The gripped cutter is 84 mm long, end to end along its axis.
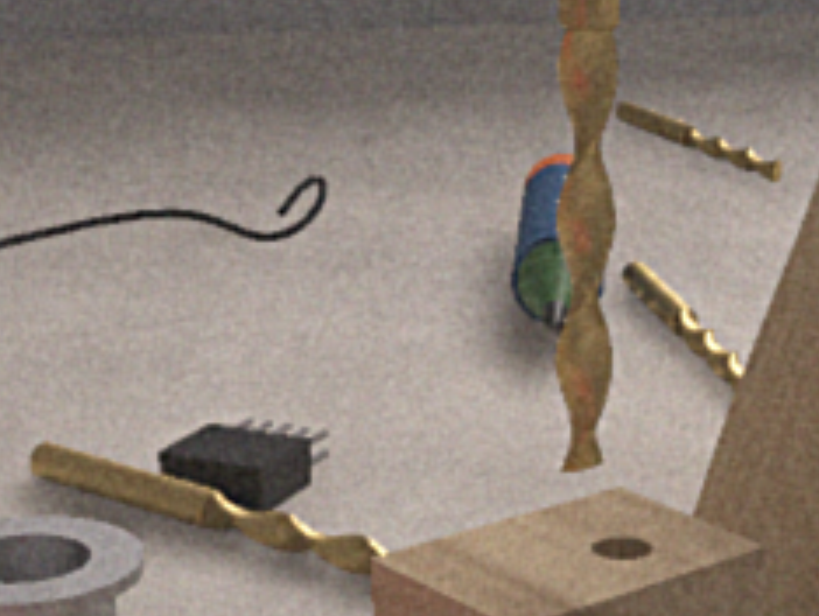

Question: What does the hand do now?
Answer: Move the gripped cutter 4.4 mm right and 0.7 mm farther from the camera. Then push it straight in.
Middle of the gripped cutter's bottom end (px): [582, 465]
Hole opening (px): [622, 548]
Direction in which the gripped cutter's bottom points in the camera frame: [-0.05, 0.93, 0.37]
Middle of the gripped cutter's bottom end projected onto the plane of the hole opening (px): [581, 550]
